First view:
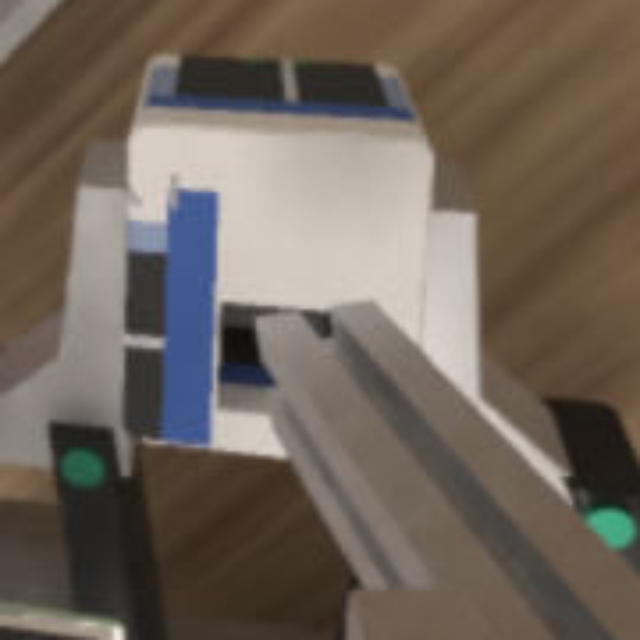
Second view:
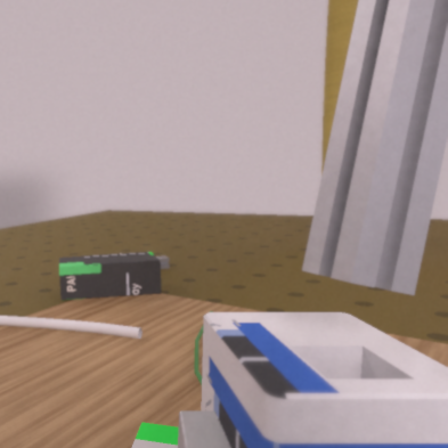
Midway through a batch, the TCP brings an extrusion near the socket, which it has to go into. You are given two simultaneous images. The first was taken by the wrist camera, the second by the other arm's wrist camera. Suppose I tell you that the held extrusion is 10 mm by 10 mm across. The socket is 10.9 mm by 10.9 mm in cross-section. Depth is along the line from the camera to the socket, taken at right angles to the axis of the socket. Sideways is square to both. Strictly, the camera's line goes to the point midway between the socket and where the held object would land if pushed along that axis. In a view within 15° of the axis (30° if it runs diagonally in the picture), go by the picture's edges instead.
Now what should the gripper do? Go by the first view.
Swing the extrusion's tail end 12° left and 4° away from the camera, pivoting on its tip. Roll it 10° clockwise, as seen from its tail end. Shift the extrusion 3.8 mm left and 4.2 mm away from the camera. Then push it straight in.
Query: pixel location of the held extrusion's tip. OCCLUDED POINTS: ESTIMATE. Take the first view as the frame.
[322, 364]
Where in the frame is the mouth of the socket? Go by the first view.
[278, 362]
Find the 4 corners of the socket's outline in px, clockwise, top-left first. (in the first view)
[219, 301], [342, 312], [336, 422], [216, 410]
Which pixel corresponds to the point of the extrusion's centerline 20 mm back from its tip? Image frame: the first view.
[396, 464]
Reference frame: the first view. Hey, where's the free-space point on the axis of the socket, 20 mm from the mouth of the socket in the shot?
[284, 469]
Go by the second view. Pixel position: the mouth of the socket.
[346, 361]
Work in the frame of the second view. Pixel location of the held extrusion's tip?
[354, 282]
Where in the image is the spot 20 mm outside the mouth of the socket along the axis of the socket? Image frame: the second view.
[354, 214]
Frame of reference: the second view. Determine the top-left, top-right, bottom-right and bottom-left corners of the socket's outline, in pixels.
[288, 346], [362, 346], [414, 378], [327, 378]
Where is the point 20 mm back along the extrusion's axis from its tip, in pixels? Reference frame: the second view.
[383, 145]
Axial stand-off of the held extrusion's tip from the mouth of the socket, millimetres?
9.8 mm
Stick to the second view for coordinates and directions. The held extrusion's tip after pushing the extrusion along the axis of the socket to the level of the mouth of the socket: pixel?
[350, 348]
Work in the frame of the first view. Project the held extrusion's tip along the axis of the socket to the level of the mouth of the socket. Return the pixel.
[316, 318]
